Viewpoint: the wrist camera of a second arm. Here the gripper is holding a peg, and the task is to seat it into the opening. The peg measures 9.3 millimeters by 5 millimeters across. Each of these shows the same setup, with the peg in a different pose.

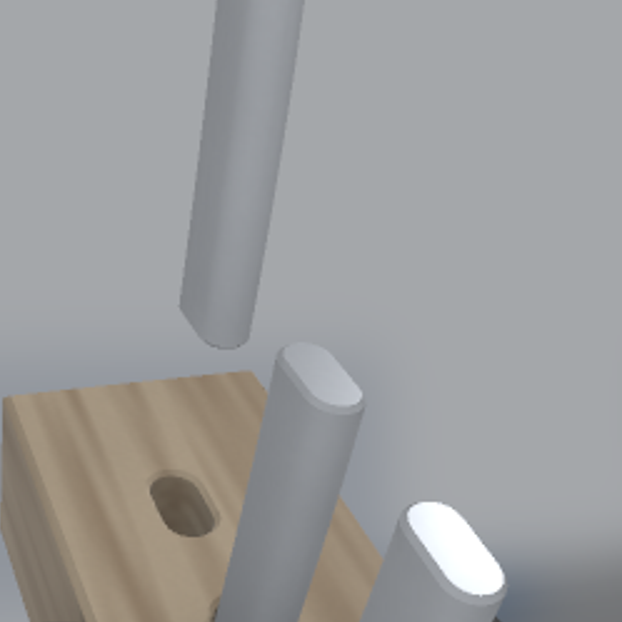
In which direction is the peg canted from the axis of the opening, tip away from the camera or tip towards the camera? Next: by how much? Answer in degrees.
0°
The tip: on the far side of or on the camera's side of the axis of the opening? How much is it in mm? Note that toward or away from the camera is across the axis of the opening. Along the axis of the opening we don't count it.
0.0 mm
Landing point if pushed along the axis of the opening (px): [182, 501]

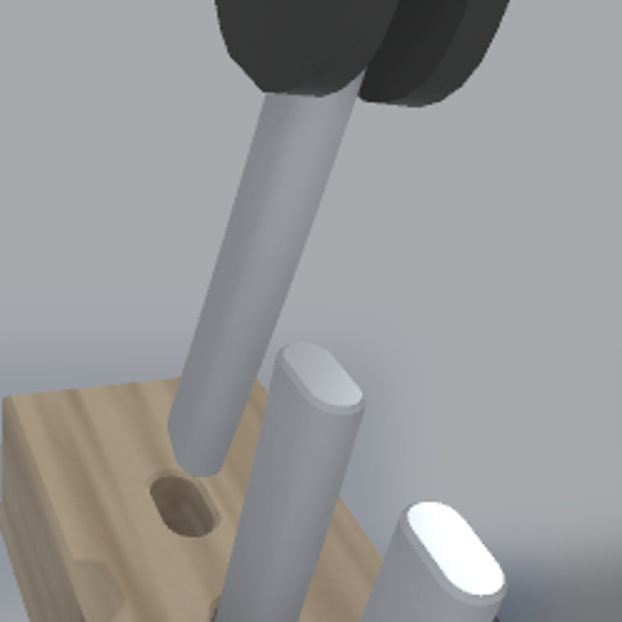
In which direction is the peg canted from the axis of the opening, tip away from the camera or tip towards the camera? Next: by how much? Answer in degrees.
6° away
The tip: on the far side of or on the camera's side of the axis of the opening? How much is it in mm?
0.3 mm to the far side
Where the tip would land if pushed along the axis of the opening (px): [183, 500]

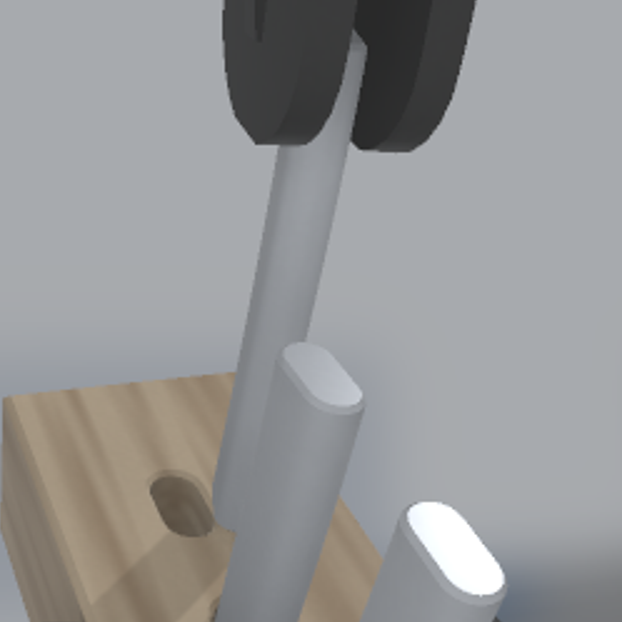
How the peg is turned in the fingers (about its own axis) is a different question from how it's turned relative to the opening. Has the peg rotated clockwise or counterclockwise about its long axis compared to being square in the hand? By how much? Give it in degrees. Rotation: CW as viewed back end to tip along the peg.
11° clockwise
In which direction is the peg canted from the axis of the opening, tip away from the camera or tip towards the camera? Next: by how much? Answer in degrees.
0°
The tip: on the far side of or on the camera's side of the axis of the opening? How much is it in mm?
0.2 mm to the camera's side
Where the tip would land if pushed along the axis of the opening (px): [233, 513]
